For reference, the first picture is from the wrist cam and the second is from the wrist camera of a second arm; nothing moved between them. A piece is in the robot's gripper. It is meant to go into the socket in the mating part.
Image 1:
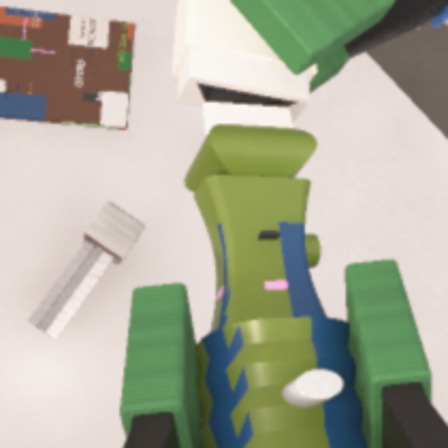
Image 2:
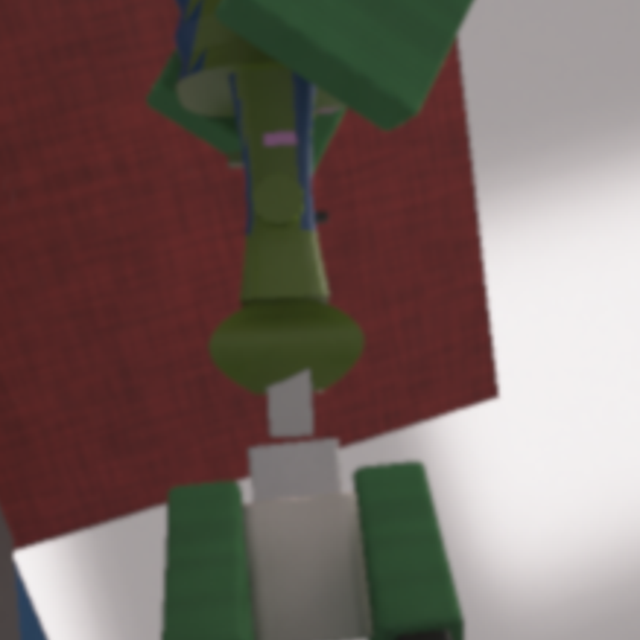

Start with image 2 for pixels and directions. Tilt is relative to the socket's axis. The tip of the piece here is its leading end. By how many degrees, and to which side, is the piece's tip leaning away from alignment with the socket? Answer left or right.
3 degrees, left
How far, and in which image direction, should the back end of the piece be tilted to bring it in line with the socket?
3° to the left
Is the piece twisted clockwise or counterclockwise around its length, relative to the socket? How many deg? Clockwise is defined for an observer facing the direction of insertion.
0 deg
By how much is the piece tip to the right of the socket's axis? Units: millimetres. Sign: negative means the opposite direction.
0.0
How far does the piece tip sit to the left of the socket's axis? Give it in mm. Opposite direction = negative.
0.0
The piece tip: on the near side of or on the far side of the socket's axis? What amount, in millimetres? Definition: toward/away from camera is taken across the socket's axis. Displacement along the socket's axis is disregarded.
0.0 mm
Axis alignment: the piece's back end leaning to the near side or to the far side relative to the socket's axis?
Near side
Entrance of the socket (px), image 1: (243, 101)
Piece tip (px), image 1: (242, 111)
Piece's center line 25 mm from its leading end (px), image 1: (256, 225)
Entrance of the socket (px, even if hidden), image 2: (294, 452)
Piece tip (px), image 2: (292, 434)
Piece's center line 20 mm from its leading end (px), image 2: (284, 286)
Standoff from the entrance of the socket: 2.4 mm
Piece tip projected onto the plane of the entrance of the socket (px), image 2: (293, 452)
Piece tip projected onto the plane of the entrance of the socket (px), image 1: (243, 101)
